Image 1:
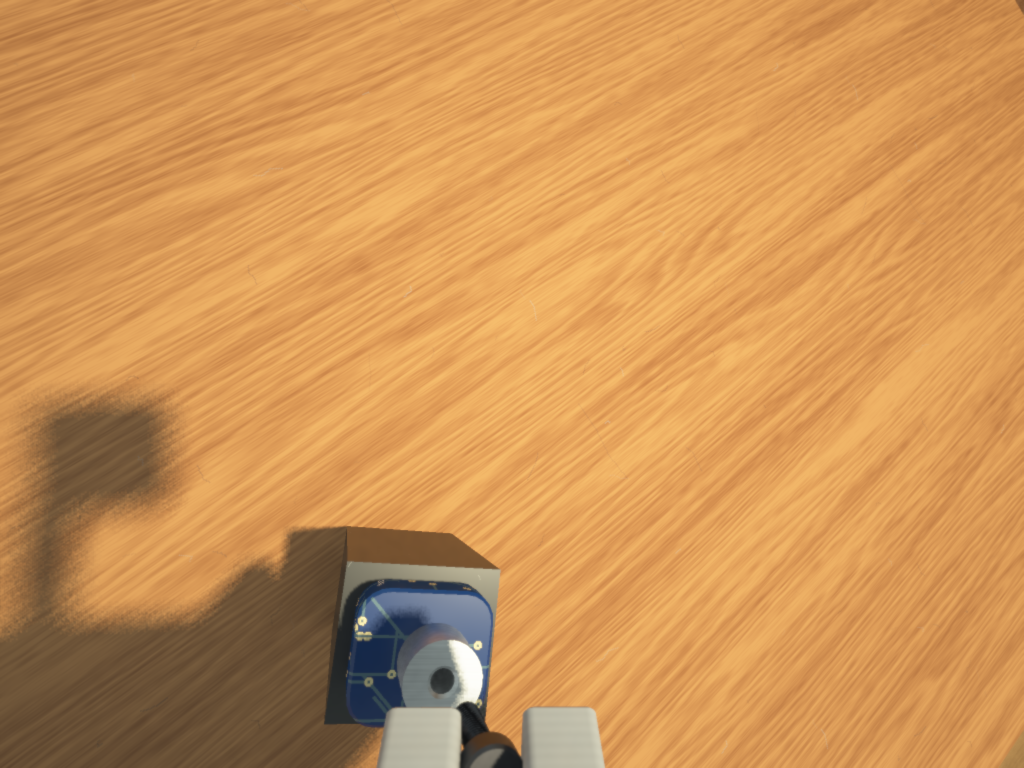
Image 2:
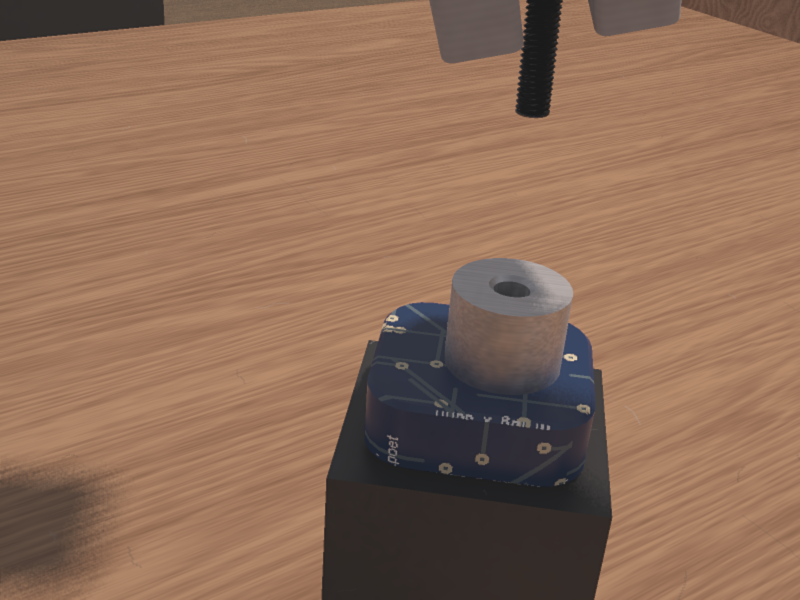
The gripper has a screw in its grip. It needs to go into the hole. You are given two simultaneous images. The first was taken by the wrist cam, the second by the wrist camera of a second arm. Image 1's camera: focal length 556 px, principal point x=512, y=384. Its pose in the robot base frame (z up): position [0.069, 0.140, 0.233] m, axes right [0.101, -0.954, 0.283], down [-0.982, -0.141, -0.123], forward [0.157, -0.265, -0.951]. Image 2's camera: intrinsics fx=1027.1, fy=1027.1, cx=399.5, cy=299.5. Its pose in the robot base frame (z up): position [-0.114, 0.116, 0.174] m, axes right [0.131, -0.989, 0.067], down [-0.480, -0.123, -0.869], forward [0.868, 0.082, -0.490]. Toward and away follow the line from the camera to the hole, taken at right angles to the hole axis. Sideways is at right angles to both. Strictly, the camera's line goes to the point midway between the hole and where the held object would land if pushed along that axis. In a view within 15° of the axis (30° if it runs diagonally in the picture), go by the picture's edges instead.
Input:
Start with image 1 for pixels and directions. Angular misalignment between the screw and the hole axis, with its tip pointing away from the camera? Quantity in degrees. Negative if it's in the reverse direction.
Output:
+1

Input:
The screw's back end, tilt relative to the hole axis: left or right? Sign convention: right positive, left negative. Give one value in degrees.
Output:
-1

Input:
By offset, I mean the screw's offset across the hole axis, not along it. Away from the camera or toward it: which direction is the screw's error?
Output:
Toward the camera.

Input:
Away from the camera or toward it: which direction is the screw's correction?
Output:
Away from the camera.
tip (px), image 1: x=466, y=715
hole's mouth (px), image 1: x=443, y=682
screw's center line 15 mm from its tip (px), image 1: x=483, y=756
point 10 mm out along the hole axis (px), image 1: x=451, y=701
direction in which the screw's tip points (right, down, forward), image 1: [-0.26, 0.14, 0.95]
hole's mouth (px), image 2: x=512, y=285
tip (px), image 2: x=532, y=113
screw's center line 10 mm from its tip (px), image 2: x=540, y=41
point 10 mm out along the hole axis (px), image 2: x=520, y=225
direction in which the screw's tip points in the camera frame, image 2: [-0.05, 0.88, 0.47]
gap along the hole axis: 25.5 mm
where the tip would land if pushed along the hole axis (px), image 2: x=510, y=273
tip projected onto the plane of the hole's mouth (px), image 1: x=442, y=664

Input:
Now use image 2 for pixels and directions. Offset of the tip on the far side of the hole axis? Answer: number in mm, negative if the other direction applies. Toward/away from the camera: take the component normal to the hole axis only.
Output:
+3.7

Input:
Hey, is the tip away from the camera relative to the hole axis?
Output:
yes

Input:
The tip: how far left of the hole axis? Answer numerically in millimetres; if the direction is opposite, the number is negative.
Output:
+0.6

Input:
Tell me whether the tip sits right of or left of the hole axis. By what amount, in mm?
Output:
left, 0.6 mm

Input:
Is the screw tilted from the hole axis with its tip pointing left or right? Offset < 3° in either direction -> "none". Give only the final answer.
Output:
none
